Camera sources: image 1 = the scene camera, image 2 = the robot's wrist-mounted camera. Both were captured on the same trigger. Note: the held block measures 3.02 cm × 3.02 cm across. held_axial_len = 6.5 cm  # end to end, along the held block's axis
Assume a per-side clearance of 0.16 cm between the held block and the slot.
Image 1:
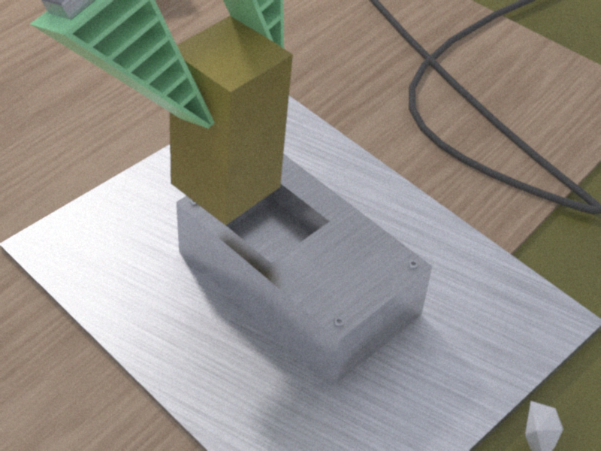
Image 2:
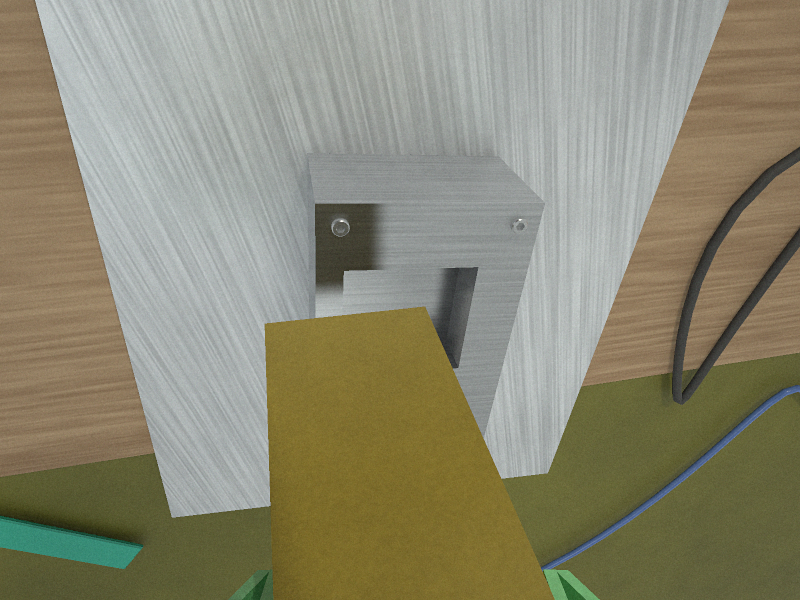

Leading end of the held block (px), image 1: (225, 185)
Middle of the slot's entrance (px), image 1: (272, 219)
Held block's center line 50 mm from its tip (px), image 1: (229, 85)
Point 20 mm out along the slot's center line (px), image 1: (274, 185)
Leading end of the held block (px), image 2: (348, 373)
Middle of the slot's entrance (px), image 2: (406, 324)
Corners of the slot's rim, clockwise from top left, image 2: (343, 270), (478, 267), (458, 368), (340, 376)
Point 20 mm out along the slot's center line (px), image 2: (424, 376)
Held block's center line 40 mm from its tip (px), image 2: (389, 563)
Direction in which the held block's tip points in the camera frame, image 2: [-0.22, -0.58, 0.79]
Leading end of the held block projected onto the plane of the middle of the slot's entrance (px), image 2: (336, 300)
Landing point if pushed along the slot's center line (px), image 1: (225, 230)
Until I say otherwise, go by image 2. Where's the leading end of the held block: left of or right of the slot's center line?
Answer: Left
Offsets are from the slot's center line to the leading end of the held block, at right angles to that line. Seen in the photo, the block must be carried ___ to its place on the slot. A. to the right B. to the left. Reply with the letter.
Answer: A
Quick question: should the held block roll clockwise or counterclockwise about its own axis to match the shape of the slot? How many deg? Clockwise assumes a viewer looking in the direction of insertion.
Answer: Clockwise, 3°
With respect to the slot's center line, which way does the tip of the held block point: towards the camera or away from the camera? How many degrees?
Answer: Towards, 1°
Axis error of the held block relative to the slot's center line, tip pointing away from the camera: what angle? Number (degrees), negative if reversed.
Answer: -1
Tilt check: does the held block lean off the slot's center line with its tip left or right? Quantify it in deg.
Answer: Left, 1°
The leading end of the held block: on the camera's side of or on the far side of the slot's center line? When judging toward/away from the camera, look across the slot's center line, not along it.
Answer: Camera's side
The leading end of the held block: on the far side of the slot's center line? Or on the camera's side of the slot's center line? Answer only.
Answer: Camera's side
